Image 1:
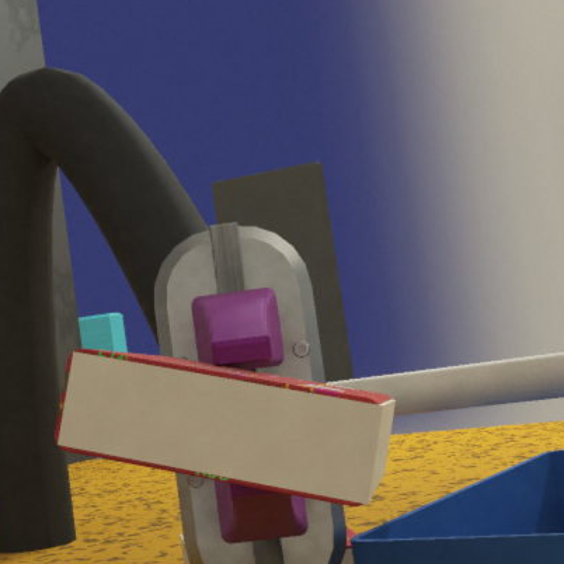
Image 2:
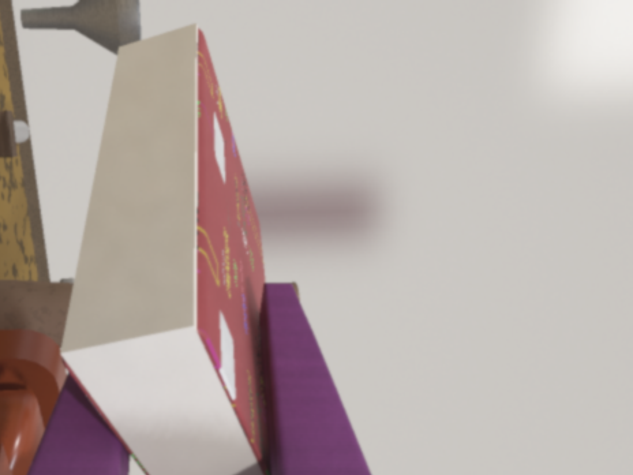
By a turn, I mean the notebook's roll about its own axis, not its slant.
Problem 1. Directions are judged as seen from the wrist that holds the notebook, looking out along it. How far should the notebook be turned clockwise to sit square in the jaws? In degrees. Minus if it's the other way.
+17

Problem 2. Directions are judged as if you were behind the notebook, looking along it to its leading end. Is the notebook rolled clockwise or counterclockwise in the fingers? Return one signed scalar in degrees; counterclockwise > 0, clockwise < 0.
+17
